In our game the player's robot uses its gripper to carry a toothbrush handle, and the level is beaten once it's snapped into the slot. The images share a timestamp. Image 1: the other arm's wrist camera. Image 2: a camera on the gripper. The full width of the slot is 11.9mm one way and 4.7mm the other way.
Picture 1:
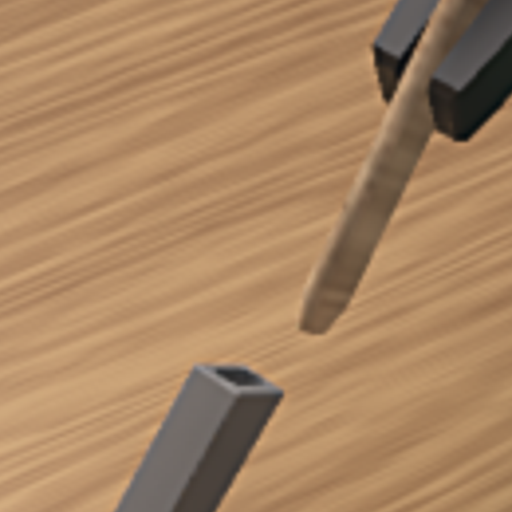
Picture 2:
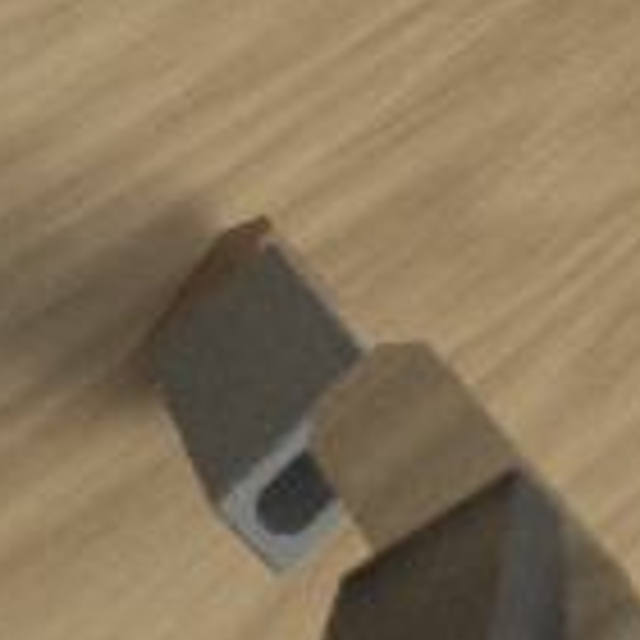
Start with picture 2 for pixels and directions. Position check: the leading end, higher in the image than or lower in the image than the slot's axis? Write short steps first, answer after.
Leading end at [357, 379], slot at [324, 470]
Gap along the axis ≈ 11.0 mm
Pushed straight in, it lands at [323, 334]
Its miss has a component of 136.3 px up in the image
Scale that way ≈ 13.27 px/mm
Offset = 136.3 / 13.27 = 10.3 mm
Final answer: Higher
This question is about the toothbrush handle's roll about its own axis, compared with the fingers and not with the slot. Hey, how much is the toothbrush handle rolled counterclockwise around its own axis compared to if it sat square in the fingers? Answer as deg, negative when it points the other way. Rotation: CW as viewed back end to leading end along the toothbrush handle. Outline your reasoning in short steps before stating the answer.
Across its leading end, its midline runs from [321, 411] to [393, 347]
Square in the fingers, that would run from [321, 411] to [392, 347]
So it's rolled about 0°
Final answer: 0
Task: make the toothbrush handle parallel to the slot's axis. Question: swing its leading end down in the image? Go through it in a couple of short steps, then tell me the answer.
Leading end at [357, 379]
10 mm back along its center line: [401, 438]
If it were straight, that would be at [393, 426]
The difference has a component of 13.2 px down in the image
At about 15.32 px/mm, that's 13.2 / 15.32 = 0.9 mm
Its back end leans asin(0.9 / 10) = 5° that way, so its leading end points up in the image
Final answer: Yes
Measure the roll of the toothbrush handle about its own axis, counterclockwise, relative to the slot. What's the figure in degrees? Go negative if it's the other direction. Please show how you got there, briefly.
Across its leading end, its midline runs from [321, 411] to [393, 347]
Matched to the slot, that would run from [322, 411] to [392, 347]
So it's rolled about 1° clockwise
Final answer: -1
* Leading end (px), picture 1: [310, 331]
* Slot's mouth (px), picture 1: [241, 377]
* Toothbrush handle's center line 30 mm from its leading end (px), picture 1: [426, 87]
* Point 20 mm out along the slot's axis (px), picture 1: [319, 238]
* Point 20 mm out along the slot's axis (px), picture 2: [389, 575]
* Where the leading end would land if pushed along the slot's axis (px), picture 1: [265, 408]
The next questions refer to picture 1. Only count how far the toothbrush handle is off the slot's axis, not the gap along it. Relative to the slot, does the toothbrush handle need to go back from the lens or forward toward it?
Back from the lens, 9.0 mm.
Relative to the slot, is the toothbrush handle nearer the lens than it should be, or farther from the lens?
Nearer
